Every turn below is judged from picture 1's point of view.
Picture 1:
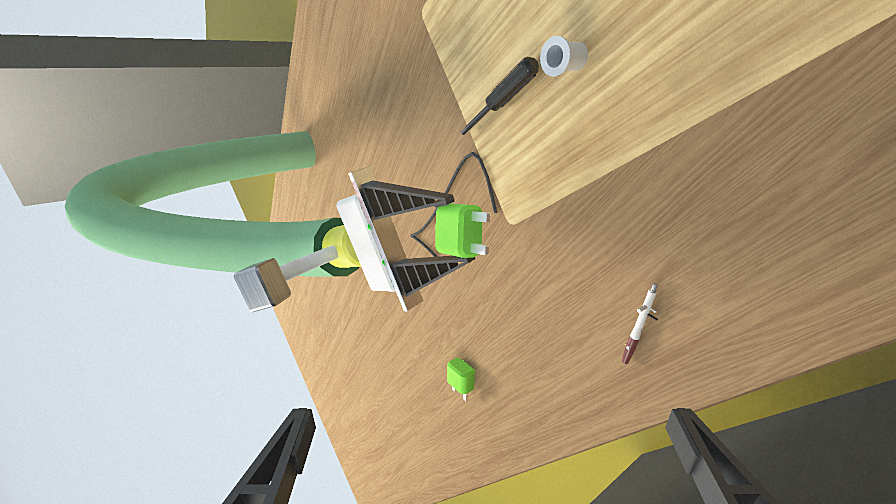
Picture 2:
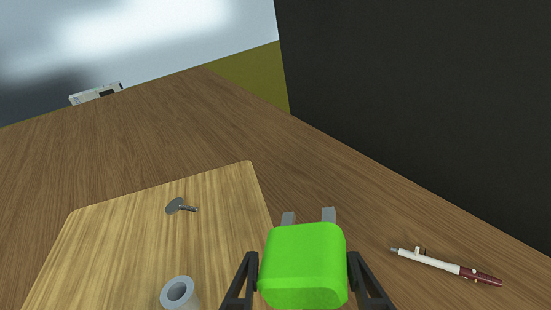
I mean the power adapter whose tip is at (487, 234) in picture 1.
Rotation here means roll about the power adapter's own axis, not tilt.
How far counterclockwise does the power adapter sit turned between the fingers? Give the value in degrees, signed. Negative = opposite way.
-20
